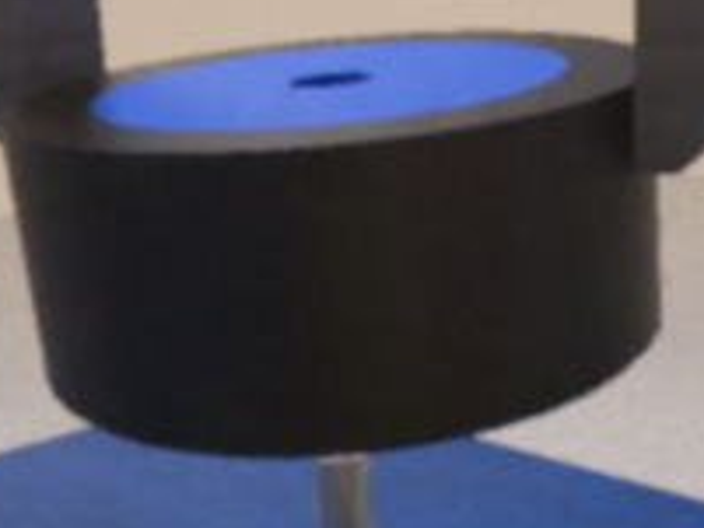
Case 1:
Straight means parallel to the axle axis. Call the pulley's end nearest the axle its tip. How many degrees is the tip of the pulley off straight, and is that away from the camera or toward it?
4°, away from the camera

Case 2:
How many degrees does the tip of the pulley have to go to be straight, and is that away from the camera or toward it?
4°, toward the camera

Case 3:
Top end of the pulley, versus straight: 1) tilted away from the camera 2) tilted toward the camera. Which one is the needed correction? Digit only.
1

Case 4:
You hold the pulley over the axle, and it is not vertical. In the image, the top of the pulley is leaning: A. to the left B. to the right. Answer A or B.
A

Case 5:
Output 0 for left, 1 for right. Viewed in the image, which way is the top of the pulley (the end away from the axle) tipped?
0

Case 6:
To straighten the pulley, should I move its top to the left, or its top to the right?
Top to the right

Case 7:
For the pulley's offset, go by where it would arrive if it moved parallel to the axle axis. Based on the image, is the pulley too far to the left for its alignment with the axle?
No

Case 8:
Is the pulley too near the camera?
Yes

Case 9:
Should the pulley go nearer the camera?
No

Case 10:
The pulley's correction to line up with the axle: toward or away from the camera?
Away
